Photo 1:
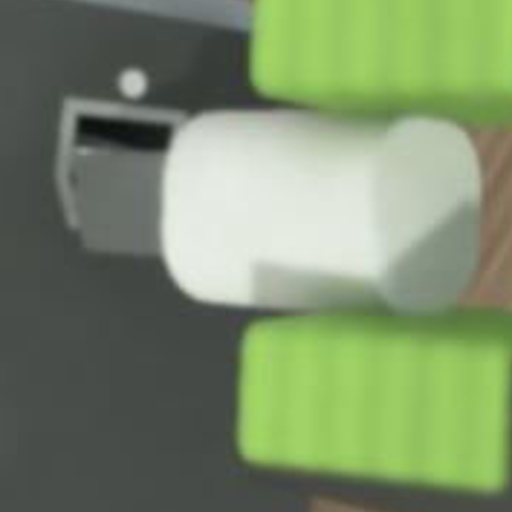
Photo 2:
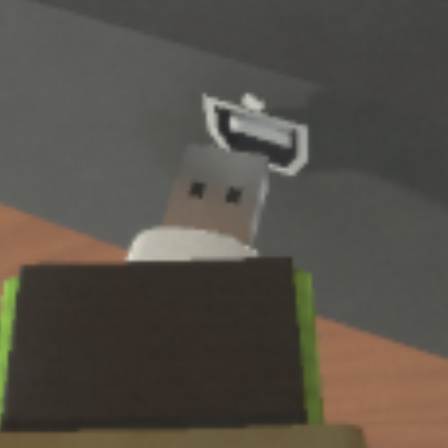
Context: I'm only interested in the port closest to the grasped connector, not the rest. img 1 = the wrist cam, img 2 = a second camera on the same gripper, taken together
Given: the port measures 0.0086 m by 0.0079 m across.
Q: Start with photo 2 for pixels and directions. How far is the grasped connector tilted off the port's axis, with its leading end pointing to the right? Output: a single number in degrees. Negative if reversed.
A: -8

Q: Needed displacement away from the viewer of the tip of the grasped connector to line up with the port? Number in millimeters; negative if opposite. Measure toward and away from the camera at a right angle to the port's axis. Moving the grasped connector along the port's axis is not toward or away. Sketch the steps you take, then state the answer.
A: Photo 2: leading end at [228, 171], port at [257, 138]
Photo 1: leading end at [115, 203], port at [120, 167]
Let g be the gap along the axis, d the offset away from photo 2's camera, and s the offset to the right in photo 2
s ≈ -1.2 mm
In photo 2 it looks 4.2 mm out along the axis: 0.88 g + 0.48 d = 4.2
In photo 1 it looks 2.7 mm across the axis (down is positive): 1.0 d + 0.05 s = 2.7
Solving: g = 3.3 mm, d = 2.8 mm
=> -2.8

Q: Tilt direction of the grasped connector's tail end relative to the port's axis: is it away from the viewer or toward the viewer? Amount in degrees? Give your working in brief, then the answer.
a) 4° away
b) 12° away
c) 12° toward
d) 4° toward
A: If it were straight, the grasped connector would be seen about 63° from end-on
It's seen about 51° from end-on
Its tail end leans 63 - 51 = 12° toward the viewer, so its leading end points away from the viewer
=> c
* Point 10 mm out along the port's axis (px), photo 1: [187, 190]
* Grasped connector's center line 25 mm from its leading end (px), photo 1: [370, 213]
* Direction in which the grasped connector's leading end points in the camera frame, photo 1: [-0.82, -0.06, 0.56]
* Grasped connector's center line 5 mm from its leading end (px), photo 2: [217, 210]
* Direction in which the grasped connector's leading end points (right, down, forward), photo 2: [0.25, -0.68, 0.69]
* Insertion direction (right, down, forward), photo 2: [0.41, -0.76, 0.51]
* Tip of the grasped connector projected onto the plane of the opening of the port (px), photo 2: [241, 145]
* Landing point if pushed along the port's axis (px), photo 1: [94, 195]
